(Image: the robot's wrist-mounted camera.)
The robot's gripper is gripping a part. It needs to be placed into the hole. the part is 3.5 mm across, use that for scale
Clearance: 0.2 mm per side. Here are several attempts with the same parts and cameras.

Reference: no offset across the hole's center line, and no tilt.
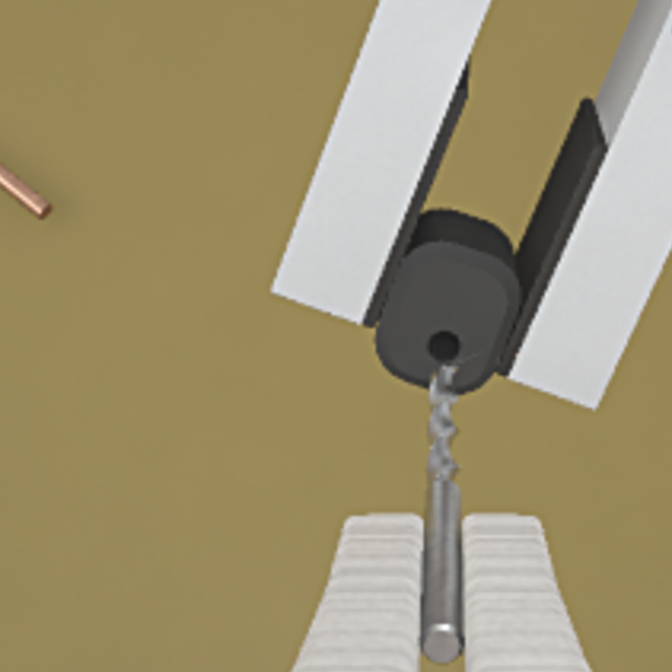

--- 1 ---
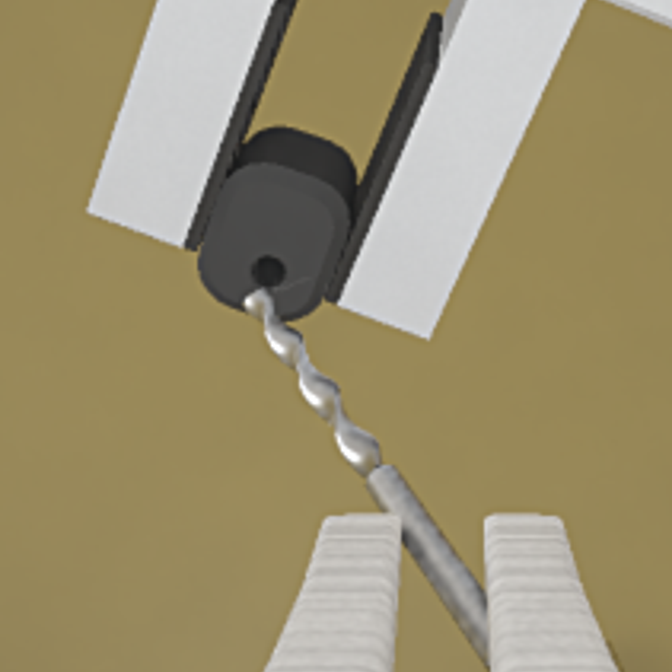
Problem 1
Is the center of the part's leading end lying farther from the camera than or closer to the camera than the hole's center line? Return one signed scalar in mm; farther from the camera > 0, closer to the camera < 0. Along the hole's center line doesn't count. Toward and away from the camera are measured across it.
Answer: -1
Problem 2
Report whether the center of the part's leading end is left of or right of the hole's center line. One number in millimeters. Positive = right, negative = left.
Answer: 0
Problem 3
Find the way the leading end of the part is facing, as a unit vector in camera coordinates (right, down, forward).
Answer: [-0.49, -0.47, 0.73]
